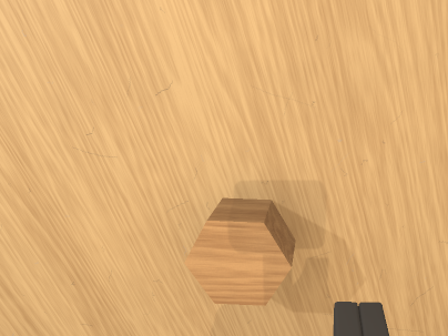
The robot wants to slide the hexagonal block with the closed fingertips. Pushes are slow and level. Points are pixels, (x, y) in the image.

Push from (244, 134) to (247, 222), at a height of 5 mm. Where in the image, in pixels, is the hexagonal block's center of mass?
(243, 250)

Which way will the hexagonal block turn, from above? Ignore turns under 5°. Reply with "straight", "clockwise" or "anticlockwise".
straight
